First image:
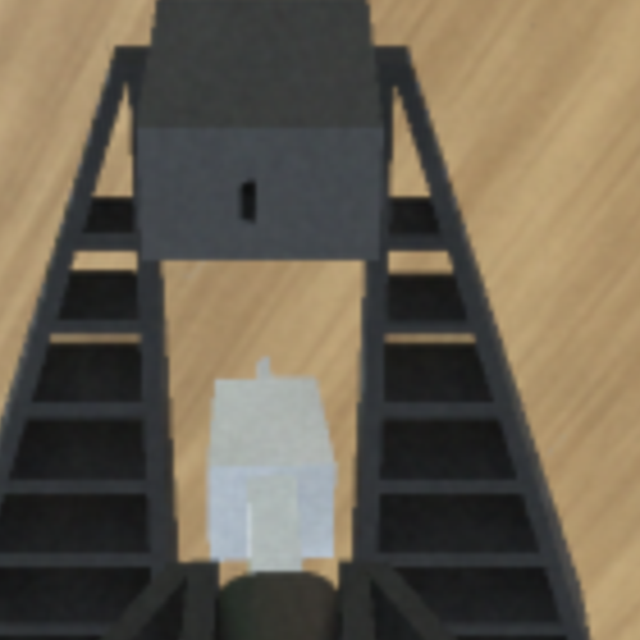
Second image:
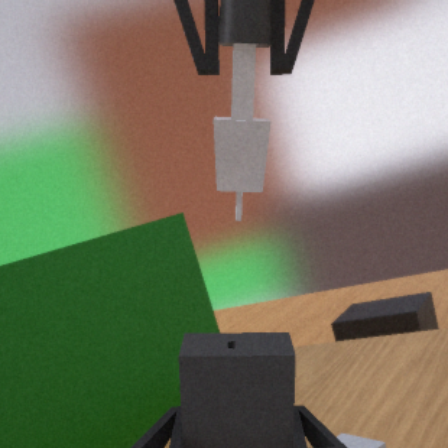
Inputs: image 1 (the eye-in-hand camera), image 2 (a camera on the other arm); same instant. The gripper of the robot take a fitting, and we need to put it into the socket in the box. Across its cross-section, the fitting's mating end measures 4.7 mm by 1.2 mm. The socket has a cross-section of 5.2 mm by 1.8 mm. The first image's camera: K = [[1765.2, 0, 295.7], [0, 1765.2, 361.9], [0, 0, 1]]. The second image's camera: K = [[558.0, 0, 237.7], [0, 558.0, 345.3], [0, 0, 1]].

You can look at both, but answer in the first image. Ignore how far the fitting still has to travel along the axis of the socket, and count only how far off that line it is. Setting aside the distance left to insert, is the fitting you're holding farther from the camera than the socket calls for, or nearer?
Farther
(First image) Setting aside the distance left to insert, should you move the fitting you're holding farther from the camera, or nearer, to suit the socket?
Nearer
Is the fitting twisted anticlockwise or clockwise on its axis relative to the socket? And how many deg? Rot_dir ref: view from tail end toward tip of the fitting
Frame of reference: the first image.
Can't tell exactly from this view: probably between 11° clockwise and 18° anticlockwise. A closer look or another angle would help.
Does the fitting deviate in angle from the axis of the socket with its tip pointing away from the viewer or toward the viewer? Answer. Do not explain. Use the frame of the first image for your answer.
Toward
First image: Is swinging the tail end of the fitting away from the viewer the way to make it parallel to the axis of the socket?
No
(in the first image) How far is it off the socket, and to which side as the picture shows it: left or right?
2.0 mm to the right
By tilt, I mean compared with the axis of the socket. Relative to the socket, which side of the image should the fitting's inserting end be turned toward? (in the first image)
Right
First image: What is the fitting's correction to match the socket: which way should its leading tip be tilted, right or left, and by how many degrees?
Right, 3 degrees
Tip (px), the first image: [263, 375]
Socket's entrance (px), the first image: [247, 201]
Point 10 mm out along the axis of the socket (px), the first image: [246, 246]
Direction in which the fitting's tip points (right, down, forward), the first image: [-0.05, -0.61, 0.79]
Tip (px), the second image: [238, 218]
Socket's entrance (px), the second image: [231, 344]
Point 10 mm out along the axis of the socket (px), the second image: [230, 304]
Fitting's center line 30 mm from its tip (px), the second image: [243, 60]
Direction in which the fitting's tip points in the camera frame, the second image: [-0.03, 0.91, 0.42]
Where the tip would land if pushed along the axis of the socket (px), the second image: [239, 349]
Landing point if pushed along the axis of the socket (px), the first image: [265, 228]
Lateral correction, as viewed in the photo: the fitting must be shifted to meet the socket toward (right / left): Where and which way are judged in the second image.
Left
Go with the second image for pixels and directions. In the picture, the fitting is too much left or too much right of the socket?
Too much right
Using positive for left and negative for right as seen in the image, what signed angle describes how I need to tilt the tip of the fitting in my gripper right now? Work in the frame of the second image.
-2°
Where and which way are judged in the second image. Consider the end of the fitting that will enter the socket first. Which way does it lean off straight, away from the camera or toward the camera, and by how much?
Away from the camera, 5°
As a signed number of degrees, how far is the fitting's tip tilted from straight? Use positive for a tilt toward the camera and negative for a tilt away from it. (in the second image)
-5°
